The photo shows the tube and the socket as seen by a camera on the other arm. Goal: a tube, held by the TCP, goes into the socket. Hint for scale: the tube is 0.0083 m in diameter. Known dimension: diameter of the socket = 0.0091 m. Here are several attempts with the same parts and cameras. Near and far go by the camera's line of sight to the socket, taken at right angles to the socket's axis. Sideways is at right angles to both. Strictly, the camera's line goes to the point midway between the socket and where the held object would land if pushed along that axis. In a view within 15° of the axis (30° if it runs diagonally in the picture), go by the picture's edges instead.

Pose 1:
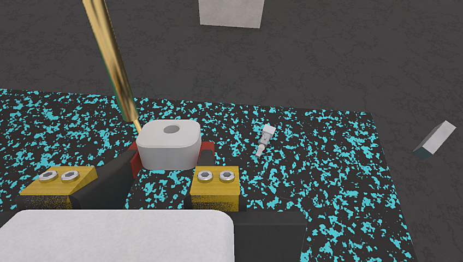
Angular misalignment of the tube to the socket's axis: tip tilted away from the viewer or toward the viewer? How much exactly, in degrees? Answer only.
4° away
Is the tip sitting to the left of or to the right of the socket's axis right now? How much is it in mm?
19.8 mm left
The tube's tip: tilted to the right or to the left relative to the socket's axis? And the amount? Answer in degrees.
2° right
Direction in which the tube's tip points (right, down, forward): [0.00, 0.78, 0.63]

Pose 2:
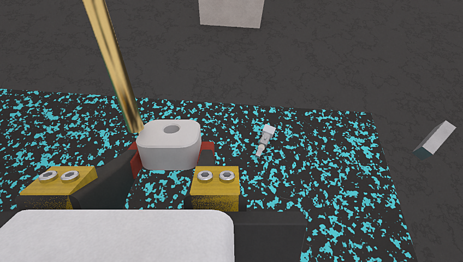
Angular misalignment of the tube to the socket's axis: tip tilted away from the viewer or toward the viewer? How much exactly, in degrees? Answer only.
3° toward
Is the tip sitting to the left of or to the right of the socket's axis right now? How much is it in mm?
18.3 mm left
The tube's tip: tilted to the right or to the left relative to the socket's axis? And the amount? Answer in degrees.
3° right
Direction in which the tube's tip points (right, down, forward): [0.07, 0.84, 0.53]

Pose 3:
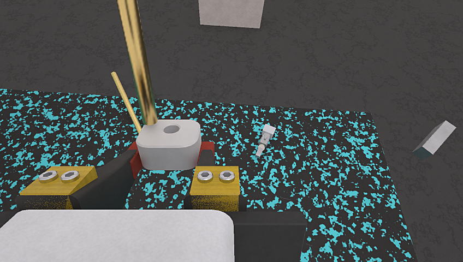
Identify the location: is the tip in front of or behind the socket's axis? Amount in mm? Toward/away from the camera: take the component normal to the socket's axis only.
6.6 mm behind
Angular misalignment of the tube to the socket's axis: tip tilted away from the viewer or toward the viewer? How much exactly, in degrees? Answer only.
1° away
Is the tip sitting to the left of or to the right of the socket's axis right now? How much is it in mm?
10.7 mm left
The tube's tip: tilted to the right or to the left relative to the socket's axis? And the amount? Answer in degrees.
1° left
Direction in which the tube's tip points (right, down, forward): [-0.03, 0.82, 0.57]

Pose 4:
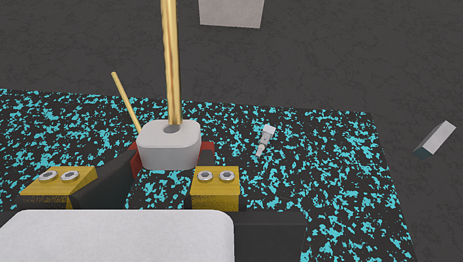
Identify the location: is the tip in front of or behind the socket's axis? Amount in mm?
2.8 mm behind
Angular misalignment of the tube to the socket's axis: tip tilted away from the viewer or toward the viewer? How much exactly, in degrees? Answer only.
18° toward
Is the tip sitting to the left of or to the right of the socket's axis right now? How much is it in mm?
2.9 mm right
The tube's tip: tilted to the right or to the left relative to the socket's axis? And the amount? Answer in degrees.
5° left
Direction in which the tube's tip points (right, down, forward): [-0.01, 0.96, 0.28]

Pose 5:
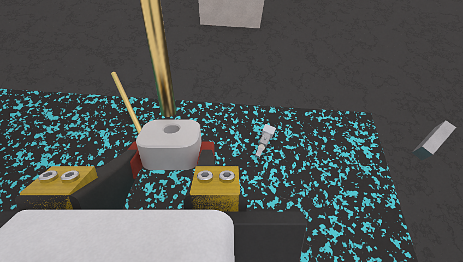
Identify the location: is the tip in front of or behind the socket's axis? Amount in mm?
0.0 mm
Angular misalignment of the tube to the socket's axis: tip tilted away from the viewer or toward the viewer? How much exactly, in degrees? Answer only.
0°
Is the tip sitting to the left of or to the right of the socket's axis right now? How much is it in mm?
0.0 mm
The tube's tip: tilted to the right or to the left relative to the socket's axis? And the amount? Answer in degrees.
0°
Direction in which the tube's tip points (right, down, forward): [0.00, 0.83, 0.56]

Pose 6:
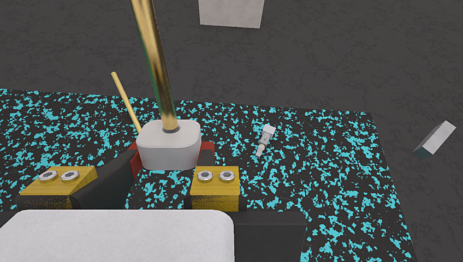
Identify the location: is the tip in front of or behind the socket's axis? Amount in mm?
0.1 mm in front
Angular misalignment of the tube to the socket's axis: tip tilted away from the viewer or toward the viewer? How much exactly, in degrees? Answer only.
7° away
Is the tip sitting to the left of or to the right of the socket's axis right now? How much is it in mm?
0.1 mm left
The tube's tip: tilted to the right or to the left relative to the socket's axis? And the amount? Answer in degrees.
3° right
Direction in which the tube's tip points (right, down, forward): [0.01, 0.74, 0.67]

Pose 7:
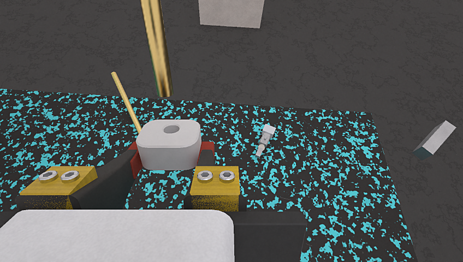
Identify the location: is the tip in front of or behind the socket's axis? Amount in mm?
0.1 mm in front
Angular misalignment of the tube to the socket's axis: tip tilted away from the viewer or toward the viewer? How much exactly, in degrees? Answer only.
0°
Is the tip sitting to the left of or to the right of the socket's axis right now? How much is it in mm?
0.0 mm
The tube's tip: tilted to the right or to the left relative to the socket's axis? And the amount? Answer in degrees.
0°
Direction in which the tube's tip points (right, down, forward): [0.00, 0.83, 0.56]

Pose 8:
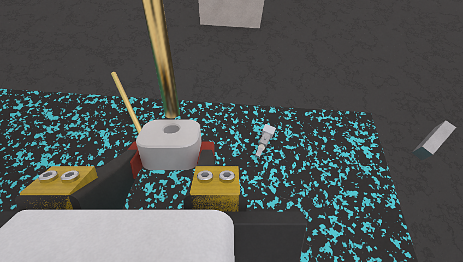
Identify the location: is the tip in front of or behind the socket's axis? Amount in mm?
0.3 mm behind
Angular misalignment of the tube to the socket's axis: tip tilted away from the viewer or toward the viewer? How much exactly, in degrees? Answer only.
4° away
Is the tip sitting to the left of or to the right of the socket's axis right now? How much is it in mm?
1.9 mm right
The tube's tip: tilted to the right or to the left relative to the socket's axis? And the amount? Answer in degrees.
1° right
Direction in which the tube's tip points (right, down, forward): [0.00, 0.79, 0.62]
